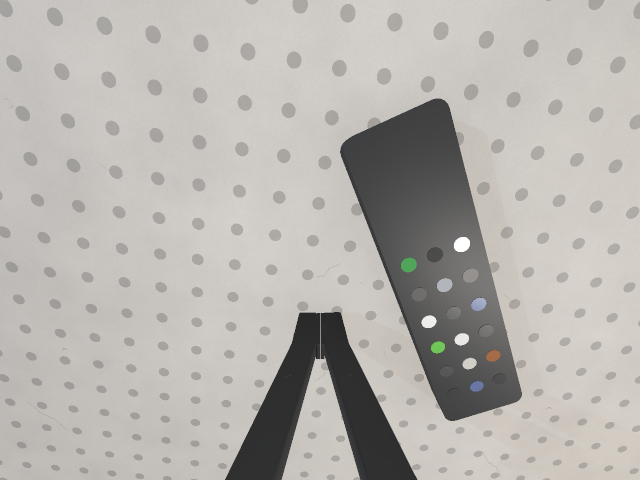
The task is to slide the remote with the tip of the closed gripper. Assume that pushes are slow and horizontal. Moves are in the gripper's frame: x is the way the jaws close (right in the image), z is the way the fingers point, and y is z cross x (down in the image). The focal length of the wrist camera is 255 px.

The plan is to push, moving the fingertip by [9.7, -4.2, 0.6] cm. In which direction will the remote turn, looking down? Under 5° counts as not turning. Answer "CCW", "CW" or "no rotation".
CW

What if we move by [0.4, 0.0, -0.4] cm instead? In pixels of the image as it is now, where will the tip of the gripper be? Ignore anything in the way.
[327, 325]
